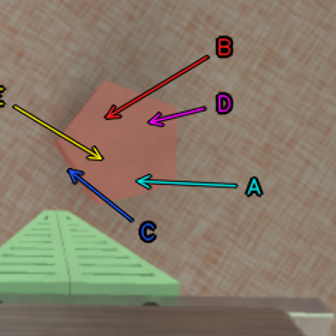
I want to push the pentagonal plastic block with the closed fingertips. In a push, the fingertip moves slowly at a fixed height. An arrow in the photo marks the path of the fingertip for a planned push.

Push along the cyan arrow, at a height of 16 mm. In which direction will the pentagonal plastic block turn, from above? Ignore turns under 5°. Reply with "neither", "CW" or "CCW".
CW
